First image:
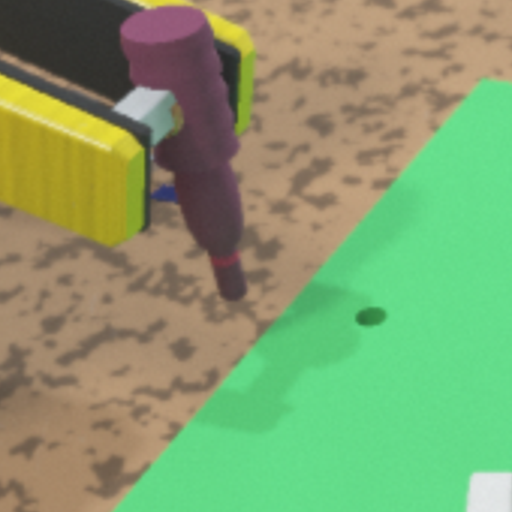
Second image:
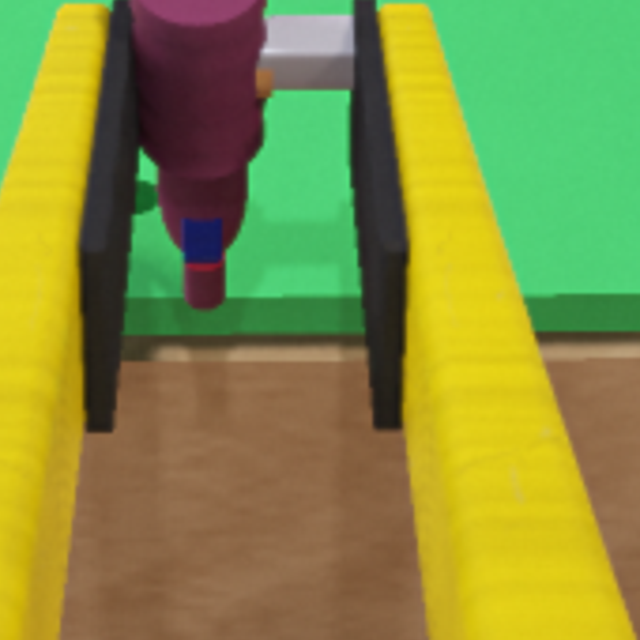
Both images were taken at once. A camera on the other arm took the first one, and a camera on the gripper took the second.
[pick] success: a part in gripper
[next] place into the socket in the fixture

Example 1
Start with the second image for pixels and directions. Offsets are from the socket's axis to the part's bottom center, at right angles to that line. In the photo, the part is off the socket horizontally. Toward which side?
The right side
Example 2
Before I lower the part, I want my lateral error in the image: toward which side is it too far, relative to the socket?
The right.
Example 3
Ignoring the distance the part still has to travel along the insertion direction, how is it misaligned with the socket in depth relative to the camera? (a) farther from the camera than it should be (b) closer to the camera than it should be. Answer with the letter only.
b
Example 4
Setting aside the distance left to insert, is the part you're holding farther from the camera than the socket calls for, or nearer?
Nearer
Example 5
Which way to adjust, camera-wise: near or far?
Far.
